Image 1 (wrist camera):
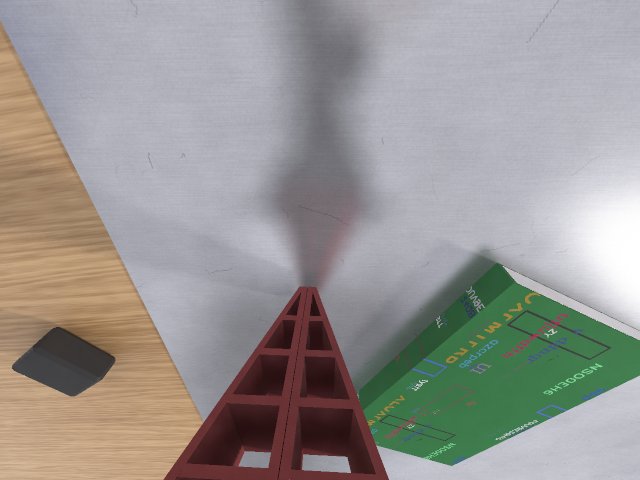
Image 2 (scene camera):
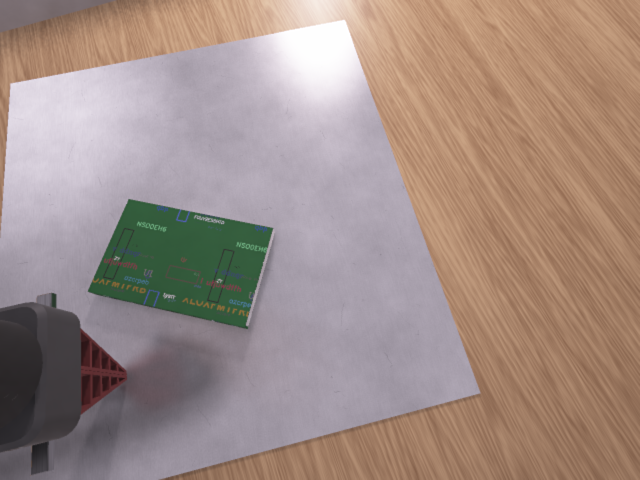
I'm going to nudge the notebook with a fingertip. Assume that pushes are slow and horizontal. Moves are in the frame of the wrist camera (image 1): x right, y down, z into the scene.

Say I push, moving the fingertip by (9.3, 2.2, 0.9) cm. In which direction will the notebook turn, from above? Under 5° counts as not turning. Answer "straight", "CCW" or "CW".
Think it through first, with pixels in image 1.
The push goes from (308, 299) to (496, 340).
In image 1, it goes mostly right.
The center of mass is at (468, 391).
The push's line passes above the center of mass.
Pushing right, above the center of mass, turns it clockwise.
Answer: CW

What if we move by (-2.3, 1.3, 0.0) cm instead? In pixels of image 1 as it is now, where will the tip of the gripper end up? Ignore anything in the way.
(257, 327)

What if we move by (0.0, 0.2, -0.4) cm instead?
(307, 305)

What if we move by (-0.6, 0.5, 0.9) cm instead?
(297, 306)
